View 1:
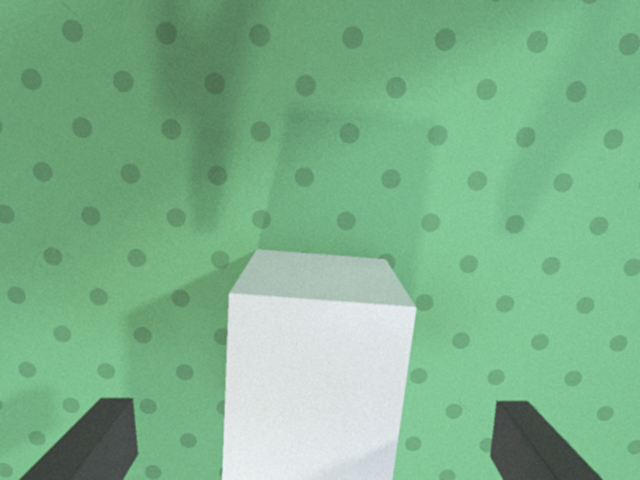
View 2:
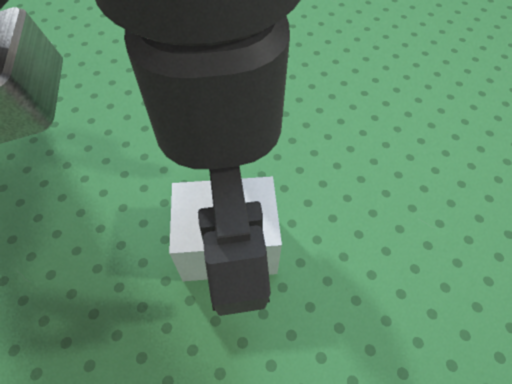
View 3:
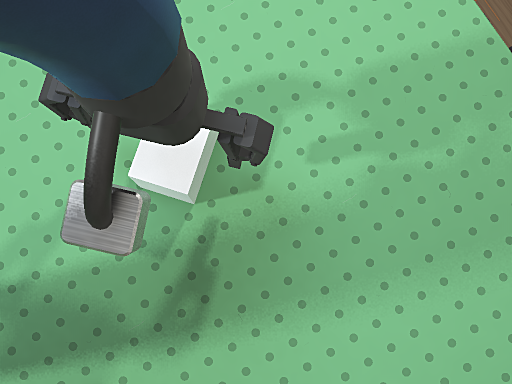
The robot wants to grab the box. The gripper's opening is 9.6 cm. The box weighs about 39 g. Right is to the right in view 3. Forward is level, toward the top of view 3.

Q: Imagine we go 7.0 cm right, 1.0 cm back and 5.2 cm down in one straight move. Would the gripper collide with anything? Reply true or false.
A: true
